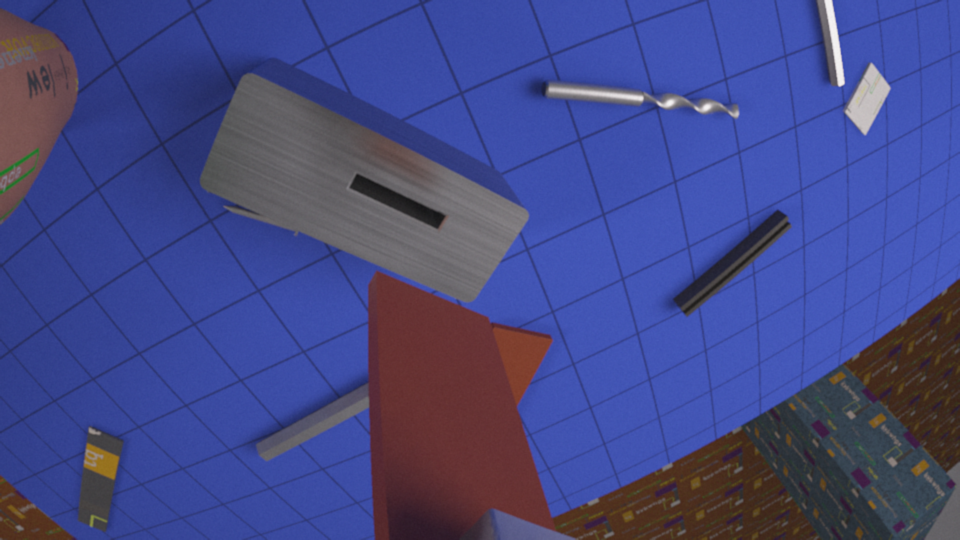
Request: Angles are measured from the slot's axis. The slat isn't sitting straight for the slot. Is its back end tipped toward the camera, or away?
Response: Away

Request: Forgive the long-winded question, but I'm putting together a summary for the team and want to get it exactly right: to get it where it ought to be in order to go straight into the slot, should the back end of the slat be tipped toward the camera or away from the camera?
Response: Toward

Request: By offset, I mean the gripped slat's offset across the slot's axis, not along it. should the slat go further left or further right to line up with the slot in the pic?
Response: further left

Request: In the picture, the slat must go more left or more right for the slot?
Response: More left

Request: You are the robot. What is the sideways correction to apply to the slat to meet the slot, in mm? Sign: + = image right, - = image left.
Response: -3.6 mm

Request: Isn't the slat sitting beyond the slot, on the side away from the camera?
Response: Yes
